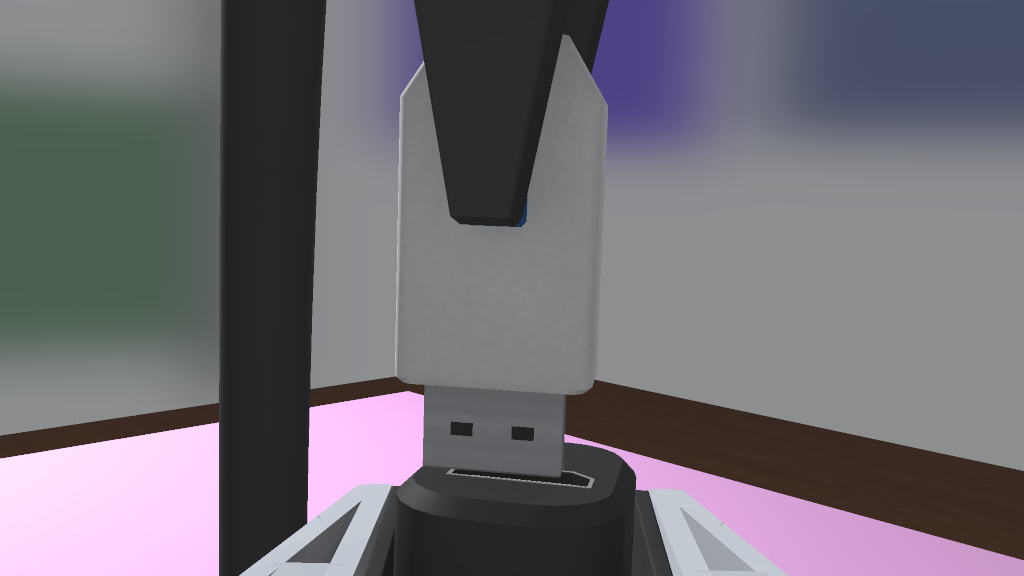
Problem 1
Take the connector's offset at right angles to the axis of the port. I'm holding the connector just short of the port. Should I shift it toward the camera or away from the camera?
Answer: I should shift it away from the camera.

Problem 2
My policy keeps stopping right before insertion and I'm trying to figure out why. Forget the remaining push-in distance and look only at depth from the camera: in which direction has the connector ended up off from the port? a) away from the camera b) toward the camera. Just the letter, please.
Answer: b

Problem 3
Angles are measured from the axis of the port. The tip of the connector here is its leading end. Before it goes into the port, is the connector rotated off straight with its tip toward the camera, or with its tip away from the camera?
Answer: It's rotated with its tip away from the camera.

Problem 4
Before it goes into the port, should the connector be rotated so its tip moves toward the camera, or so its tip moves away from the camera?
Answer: It should be rotated so its tip moves toward the camera.

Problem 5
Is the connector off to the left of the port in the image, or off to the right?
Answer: It's off to the left.

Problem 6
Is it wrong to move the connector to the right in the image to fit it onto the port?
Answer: No

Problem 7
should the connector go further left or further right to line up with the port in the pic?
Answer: further right
